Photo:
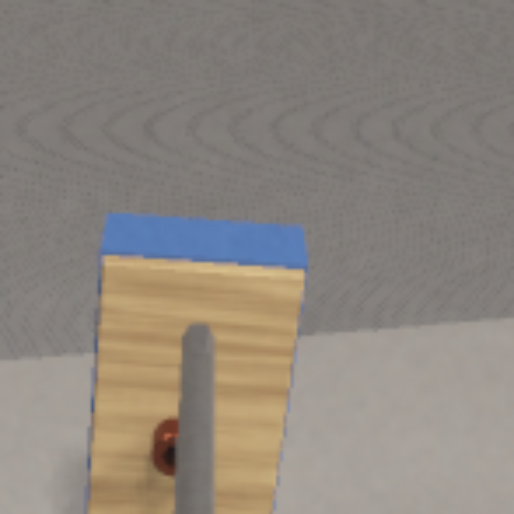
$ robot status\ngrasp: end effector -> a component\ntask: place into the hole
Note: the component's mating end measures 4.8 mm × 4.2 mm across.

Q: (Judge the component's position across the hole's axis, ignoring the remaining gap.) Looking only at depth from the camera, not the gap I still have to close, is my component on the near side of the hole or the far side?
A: It's on the near side.

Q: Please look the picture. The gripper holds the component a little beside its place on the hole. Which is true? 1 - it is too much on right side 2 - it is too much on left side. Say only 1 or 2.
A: 1

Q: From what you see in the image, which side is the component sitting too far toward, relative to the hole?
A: The right
